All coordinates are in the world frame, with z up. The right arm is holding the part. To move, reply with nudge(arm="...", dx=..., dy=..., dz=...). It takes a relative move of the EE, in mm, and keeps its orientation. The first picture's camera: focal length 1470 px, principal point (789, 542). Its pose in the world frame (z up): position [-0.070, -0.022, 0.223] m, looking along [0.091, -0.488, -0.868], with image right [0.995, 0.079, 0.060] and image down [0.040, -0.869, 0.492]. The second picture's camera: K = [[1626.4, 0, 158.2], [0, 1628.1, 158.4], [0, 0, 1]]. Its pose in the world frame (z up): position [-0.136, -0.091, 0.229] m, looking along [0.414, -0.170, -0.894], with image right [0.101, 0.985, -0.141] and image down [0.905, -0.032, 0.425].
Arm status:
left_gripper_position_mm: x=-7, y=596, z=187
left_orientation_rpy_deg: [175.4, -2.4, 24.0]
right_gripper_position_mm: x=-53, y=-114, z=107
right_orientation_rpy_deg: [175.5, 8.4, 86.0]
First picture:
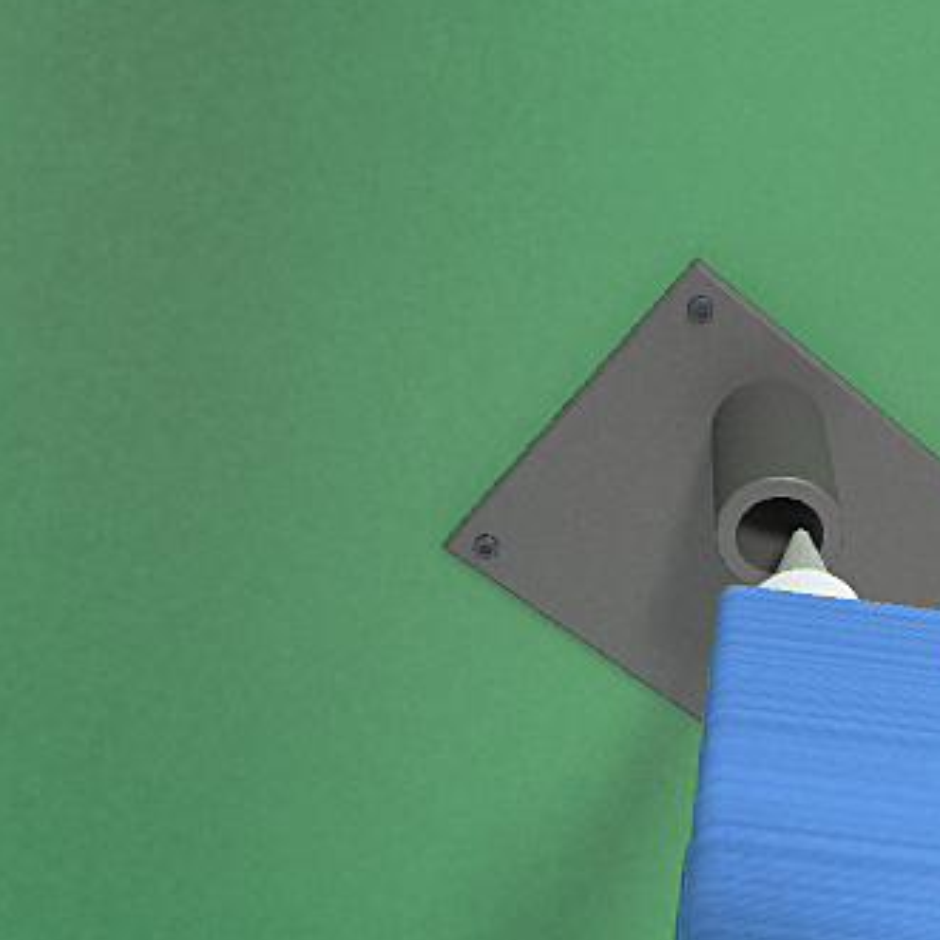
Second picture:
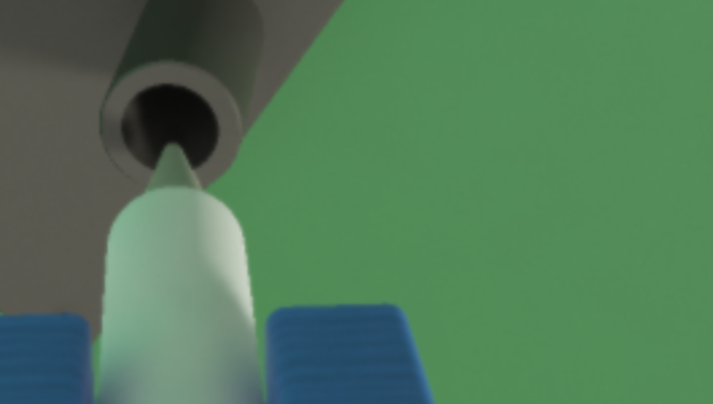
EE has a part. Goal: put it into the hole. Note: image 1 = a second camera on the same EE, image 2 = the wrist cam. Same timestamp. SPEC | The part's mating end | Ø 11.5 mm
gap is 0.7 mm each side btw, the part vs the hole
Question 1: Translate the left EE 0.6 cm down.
nudge(arm="left", dx=0, dy=0, dz=-6)

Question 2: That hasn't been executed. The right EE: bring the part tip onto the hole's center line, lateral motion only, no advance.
nudge(arm="right", dx=-3, dy=0, dz=0)
